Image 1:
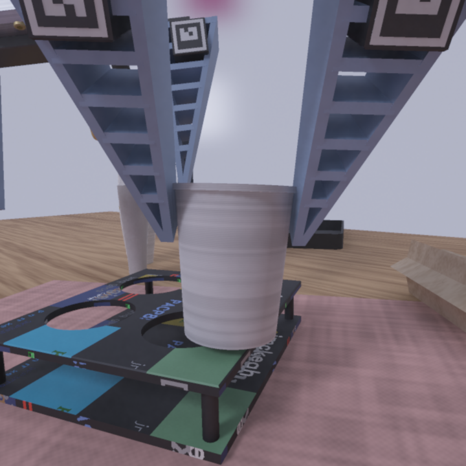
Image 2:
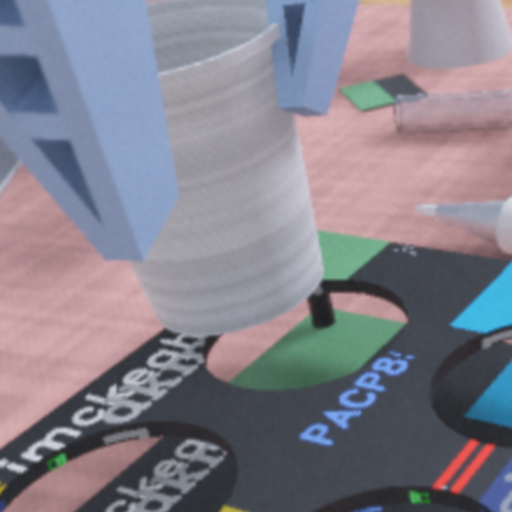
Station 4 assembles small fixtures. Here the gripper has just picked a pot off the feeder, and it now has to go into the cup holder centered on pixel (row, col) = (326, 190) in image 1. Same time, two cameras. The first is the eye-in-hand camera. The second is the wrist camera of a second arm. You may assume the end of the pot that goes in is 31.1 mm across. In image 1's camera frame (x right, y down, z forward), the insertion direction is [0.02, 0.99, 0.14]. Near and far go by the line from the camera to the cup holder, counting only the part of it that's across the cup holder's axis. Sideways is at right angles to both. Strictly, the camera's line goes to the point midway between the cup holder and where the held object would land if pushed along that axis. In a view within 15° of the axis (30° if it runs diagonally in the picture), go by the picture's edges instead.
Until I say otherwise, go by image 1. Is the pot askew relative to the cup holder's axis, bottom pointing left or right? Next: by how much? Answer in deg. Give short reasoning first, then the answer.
Bottom at (230, 330)
30 mm back along its center line: (232, 244)
If it were straight, that would be at (228, 244)
The difference has a component of 4.7 px right
At about 2.99 px/mm, that's 4.7 / 2.99 = 1.6 mm
Its rear end leans asin(1.6 / 30) = 3° that way, so its bottom points left
Final answer: 3 degrees left

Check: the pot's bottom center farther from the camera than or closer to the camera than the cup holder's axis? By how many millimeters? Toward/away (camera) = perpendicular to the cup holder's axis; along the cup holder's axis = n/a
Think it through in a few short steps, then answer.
Image 1: bottom at (230, 330), cup holder at (190, 326)
Image 2: bottom at (240, 287), cup holder at (306, 330)
Let g be the gap along the axis, d the offset away from image 1's camera, and s the offset to the right in image 1
s ≈ 14.3 mm
In image 1 it looks -2.3 mm out along the axis: 0.93 g + 0.37 d - 0.02 s = -2.3
In image 2 it looks 10.6 mm out along the axis: 0.86 g - 0.48 d + 0.15 s = 10.6
Solving: g = 2.8 mm, d = -12.5 mm
Final answer: 12.5 mm closer
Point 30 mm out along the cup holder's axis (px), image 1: (187, 248)
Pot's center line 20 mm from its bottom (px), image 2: (209, 193)
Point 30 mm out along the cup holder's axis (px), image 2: (271, 177)
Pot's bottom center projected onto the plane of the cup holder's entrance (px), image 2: (243, 300)
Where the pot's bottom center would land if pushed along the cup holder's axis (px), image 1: (230, 338)

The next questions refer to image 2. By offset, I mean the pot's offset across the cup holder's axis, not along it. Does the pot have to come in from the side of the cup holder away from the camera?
Yes
